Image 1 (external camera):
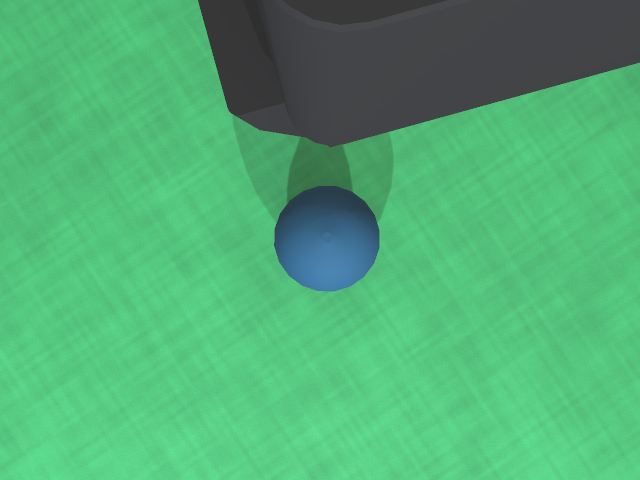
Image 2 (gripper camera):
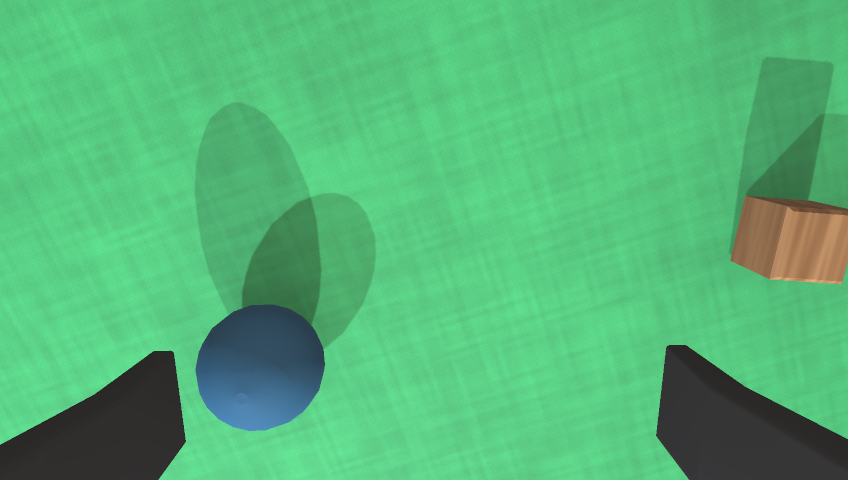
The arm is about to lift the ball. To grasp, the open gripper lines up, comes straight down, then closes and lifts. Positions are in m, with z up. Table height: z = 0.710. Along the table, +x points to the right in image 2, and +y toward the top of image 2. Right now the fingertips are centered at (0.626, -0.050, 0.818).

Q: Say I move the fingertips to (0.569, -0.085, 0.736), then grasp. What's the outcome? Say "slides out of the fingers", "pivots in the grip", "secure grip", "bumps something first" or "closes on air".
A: secure grip
